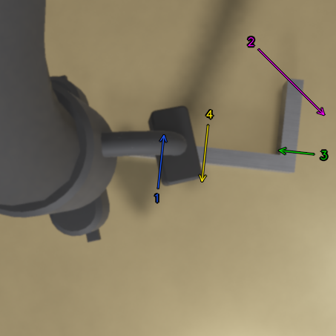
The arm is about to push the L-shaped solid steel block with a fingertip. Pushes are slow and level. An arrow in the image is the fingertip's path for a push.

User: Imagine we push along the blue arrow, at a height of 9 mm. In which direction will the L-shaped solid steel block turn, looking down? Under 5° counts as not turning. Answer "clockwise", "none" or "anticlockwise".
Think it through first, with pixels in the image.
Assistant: The push goes from (158, 188) to (163, 135).
In the image, it goes mostly up.
The center of mass is at (230, 145).
The push's line passes left of the center of mass.
Pushing up, left of the center of mass, turns it clockwise.
Answer: clockwise
